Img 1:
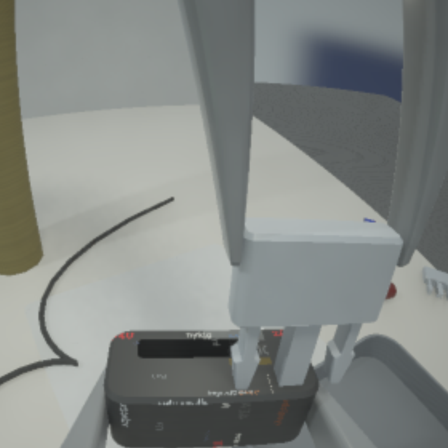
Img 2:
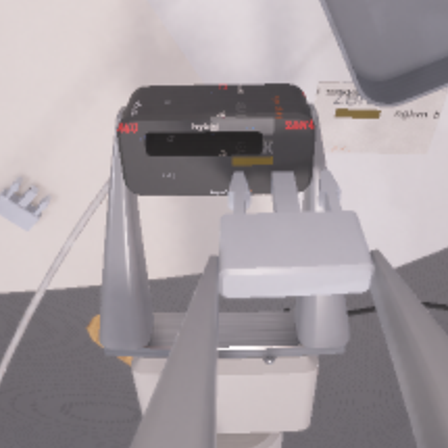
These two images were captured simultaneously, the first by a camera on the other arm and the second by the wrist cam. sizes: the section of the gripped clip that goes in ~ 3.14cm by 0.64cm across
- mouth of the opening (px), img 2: (203, 144)
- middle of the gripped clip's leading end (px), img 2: (281, 180)
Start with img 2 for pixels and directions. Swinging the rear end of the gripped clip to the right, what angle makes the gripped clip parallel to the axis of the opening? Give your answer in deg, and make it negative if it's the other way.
0
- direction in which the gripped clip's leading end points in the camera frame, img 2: [-0.02, -0.49, 0.87]
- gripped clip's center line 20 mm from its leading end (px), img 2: (288, 224)
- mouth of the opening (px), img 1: (198, 348)
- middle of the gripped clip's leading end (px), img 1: (287, 377)
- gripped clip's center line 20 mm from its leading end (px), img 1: (305, 315)
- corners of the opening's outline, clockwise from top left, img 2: (143, 132), (262, 130), (262, 155), (146, 156)
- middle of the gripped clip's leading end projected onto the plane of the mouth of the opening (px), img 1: (287, 378)
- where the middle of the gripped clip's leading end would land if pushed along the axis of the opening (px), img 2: (281, 180)
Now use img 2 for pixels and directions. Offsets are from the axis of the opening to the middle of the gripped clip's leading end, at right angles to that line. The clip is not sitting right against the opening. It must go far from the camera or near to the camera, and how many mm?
Near to the camera, by 13.3 mm.
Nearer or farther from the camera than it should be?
farther
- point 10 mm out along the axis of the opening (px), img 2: (201, 163)
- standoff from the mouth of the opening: 0.1 mm
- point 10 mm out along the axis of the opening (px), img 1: (200, 319)
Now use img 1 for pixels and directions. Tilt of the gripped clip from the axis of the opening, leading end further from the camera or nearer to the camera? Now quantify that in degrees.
0 degrees
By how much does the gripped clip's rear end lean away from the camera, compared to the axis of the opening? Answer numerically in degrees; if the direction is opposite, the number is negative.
0
